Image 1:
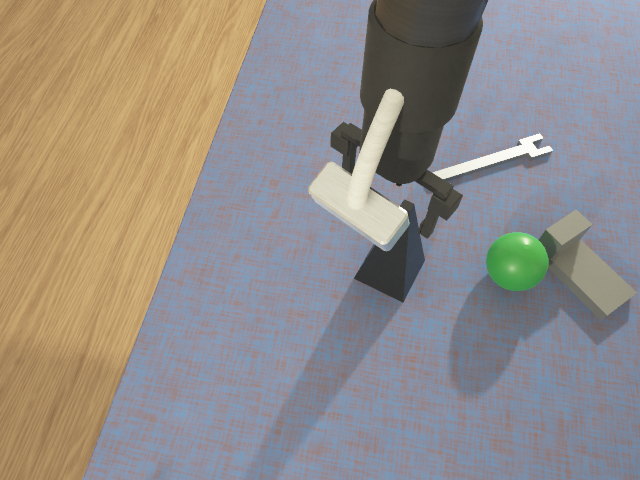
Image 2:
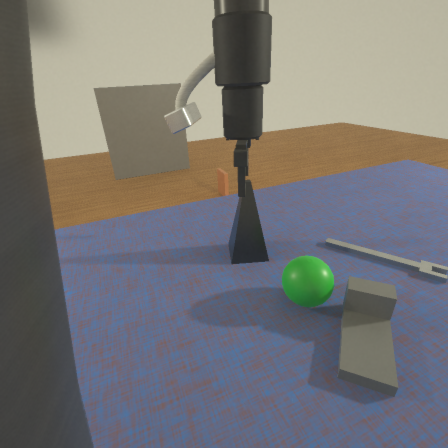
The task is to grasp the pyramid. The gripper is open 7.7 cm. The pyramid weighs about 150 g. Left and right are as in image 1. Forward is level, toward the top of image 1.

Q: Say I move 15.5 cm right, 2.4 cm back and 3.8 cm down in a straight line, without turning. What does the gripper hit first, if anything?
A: Nothing
